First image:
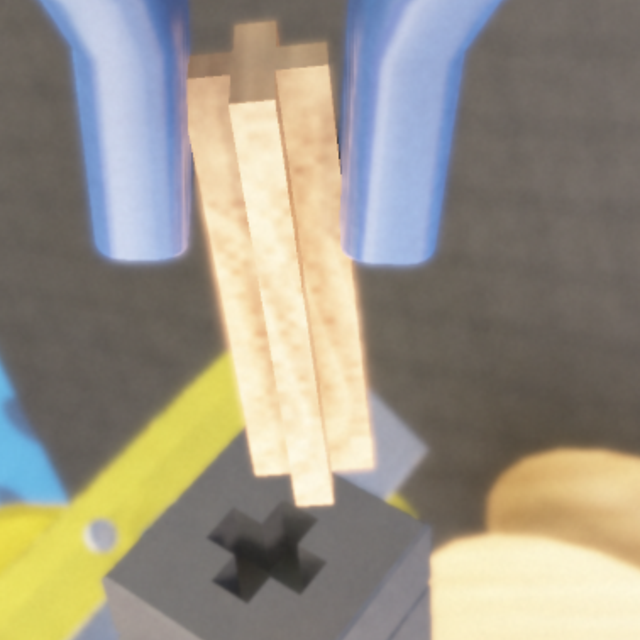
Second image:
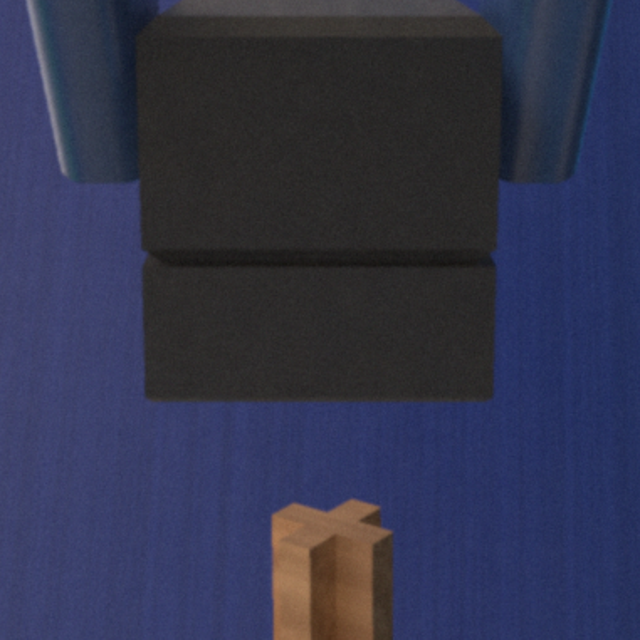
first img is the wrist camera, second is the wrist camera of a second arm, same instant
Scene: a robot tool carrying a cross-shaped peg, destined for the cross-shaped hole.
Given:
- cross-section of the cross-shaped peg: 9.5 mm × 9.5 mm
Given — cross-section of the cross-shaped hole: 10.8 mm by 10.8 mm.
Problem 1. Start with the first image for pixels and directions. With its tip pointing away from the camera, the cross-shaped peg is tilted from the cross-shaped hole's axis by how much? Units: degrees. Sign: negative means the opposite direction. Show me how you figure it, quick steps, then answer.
Tip at (314, 457)
30 mm back along its center line: (268, 160)
If it were straight, that would be at (283, 170)
The difference has a component of 11.5 px farther from the camera
At about 9.36 px/mm, that's 11.5 / 9.36 = 1.2 mm
Its rear end leans asin(1.2 / 30) = 2° that way, so its tip points closer to the camera
Answer: -2

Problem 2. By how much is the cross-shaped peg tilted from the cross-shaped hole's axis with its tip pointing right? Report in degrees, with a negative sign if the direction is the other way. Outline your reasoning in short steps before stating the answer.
Tip at (314, 457)
30 mm back along its center line: (268, 160)
If it were straight, that would be at (283, 170)
The difference has a component of 13.0 px left
At about 15.03 px/mm, that's 13.0 / 15.03 = 0.9 mm
Its rear end leans asin(0.9 / 30) = 2° that way, so its tip points right
Answer: 2

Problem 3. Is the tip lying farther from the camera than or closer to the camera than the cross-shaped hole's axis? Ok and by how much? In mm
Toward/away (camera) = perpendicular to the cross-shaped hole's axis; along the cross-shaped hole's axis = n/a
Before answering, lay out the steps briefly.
The first image: tip at (314, 457), cross-shaped hole at (265, 549)
The second image: tip at (331, 523), cross-shaped hole at (319, 347)
Let g be the gap along the axis, d the offset away from the first image's camera, and s the offset to the right in the first image
s ≈ 5.1 mm
In the first image it looks 6.5 mm out along the axis: 0.58 g + 0.82 d - 0.03 s = 6.5
In the second image it looks 13.5 mm out along the axis: 0.95 g + 0.22 d - 0.24 s = 13.5
Solving: g = 16.3 mm, d = -3.4 mm
Answer: 3.4 mm closer

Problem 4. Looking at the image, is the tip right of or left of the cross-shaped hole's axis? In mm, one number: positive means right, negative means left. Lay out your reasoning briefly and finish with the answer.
Tip at (314, 457), cross-shaped hole at (265, 549)
Gap along the axis ≈ 16.3 mm
Pushed straight in, it lands at (326, 574)
Its miss has a component of 57.1 px right
Scale that way ≈ 11.13 px/mm
Offset = 57.1 / 11.13 = 5.1 mm
Answer: 5.1
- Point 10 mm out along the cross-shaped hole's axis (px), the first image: (255, 481)
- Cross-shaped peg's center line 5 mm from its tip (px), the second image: (332, 584)
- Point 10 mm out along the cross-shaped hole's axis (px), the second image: (319, 480)
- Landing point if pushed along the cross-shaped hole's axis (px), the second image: (331, 320)
